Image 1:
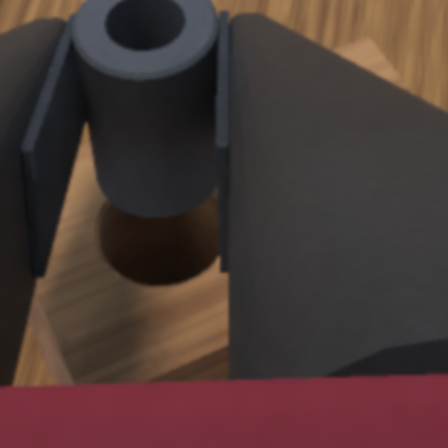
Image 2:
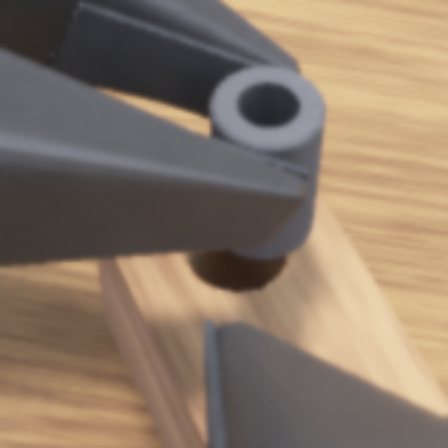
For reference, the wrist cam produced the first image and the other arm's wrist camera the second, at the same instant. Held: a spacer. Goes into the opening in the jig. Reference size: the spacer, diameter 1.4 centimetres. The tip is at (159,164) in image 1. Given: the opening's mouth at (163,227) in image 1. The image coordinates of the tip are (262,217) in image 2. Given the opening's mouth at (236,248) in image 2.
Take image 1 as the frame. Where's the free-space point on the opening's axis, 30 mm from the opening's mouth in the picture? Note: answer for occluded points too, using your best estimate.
(143,42)
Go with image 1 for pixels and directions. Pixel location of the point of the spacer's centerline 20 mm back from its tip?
(146,37)
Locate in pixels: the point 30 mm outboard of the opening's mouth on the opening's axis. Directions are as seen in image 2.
(240,100)
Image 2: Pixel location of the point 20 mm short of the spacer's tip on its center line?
(267,117)
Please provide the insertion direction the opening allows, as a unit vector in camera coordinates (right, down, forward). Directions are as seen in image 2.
[0.01, 0.55, 0.83]
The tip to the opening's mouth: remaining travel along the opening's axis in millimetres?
7.2 mm
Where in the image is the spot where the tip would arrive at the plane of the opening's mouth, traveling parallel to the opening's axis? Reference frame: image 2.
(260,248)
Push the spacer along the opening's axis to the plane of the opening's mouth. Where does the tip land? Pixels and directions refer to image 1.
(163,203)
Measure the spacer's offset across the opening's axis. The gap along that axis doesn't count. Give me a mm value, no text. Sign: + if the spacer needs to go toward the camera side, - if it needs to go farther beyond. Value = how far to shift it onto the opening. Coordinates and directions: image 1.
3.2
